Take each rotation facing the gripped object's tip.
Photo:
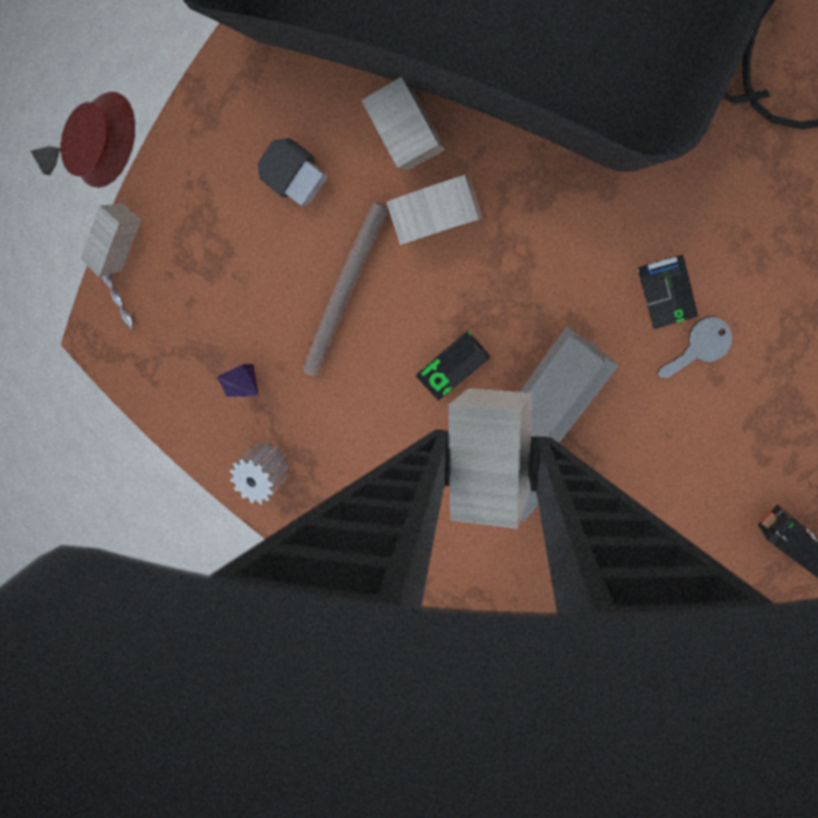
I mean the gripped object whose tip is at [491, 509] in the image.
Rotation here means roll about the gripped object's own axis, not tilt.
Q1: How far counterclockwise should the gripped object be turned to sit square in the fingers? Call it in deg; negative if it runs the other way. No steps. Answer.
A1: -13

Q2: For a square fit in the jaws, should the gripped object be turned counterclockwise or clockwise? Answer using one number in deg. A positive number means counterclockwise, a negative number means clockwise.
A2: -13
